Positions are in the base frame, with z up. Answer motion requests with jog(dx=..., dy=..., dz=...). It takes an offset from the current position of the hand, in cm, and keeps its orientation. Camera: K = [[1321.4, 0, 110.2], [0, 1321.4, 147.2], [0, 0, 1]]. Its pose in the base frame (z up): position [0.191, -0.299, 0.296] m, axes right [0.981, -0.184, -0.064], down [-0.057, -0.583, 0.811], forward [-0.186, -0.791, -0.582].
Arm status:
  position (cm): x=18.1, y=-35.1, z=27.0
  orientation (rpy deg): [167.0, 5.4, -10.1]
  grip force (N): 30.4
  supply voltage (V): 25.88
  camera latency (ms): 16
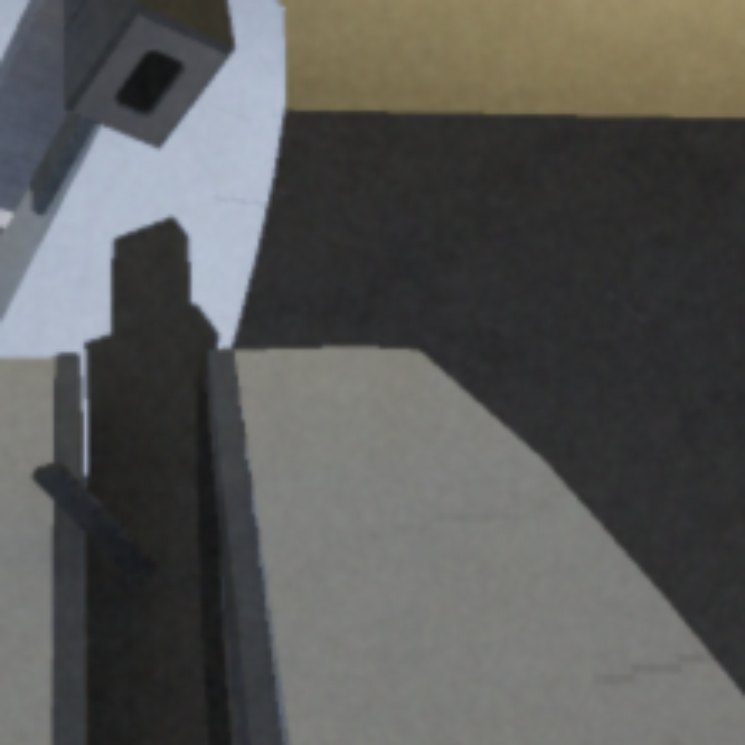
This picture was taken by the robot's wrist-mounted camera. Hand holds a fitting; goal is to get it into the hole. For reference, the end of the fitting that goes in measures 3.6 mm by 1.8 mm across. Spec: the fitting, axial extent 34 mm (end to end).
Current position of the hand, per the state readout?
x=18.1, y=-35.1, z=27.0

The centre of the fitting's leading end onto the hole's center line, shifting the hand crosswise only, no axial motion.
jog(dx=0.1, dy=0.1, dz=0.0)
